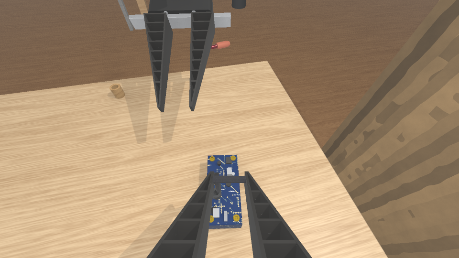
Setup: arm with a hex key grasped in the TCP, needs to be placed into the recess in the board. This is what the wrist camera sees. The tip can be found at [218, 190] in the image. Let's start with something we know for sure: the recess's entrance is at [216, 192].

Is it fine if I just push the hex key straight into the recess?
Not yet. Tilt the hex key's top 11.4 deg away from the camera, pivoting on its tip. Roll it 2.2 deg counterclockwise, as seen from its top. Move the hex key 2.5 mm left and 0.6 mm away from the camera. Then slide it straight in.
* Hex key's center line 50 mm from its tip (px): [216, 181]
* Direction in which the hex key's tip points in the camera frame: [-0.03, 0.43, 0.90]
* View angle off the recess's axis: 18.1 deg
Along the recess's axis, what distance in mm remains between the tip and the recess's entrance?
Hard to tell from this far: roughly 0 to 17 mm. A closer look would settle it.
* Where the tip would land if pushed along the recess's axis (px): [218, 192]
